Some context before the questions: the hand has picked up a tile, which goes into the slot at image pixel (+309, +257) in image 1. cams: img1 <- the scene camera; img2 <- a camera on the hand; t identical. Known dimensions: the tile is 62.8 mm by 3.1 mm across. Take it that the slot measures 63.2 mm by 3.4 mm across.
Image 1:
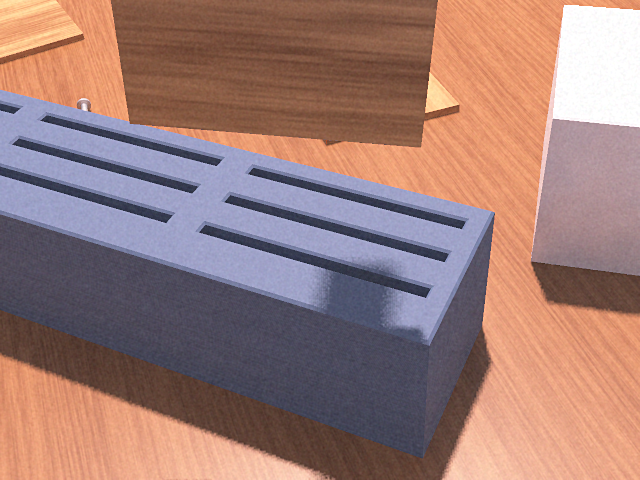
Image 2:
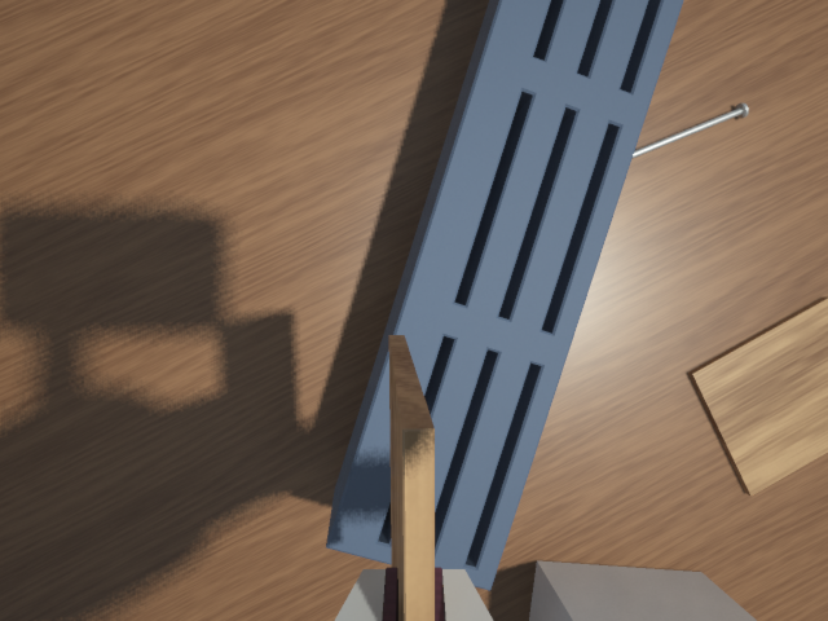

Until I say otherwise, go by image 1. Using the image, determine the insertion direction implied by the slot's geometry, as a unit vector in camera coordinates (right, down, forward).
[0.04, 0.75, 0.66]
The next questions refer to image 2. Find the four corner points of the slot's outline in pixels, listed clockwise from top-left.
[444, 336], [455, 339], [389, 545], [377, 542]
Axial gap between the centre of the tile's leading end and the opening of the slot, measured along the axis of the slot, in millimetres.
43 mm
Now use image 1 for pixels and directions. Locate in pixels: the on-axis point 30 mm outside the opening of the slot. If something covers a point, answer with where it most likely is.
[303, 161]
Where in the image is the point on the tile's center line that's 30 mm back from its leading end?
[272, 5]
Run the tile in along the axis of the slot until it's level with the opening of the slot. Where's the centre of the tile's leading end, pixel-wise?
[287, 278]
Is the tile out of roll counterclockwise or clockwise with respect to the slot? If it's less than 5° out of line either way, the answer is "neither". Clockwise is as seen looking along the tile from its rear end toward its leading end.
Counterclockwise
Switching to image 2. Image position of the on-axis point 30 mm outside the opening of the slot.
[428, 480]
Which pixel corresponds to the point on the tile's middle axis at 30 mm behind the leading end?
[406, 573]
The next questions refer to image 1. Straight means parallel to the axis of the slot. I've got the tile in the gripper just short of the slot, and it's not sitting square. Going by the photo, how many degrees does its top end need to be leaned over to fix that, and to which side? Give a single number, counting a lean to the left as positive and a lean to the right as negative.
3°
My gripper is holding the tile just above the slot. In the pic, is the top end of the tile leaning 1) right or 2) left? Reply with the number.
1
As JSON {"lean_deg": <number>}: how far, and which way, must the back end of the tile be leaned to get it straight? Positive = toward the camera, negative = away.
{"lean_deg": -2}
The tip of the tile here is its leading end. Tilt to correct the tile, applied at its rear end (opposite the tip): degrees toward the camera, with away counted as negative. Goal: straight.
-2°
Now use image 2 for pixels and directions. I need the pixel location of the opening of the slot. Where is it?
[416, 441]
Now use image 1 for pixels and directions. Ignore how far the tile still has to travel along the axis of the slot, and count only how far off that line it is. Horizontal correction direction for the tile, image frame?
right
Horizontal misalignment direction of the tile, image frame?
left
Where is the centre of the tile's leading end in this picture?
[274, 132]
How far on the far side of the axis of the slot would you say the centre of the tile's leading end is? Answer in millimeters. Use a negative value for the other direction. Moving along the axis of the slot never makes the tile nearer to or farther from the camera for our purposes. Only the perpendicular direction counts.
-7
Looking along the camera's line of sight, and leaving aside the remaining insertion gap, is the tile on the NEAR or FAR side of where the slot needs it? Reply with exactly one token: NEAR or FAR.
NEAR
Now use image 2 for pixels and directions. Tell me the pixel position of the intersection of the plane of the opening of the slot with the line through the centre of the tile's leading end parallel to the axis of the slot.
[389, 426]
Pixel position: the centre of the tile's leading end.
[398, 484]
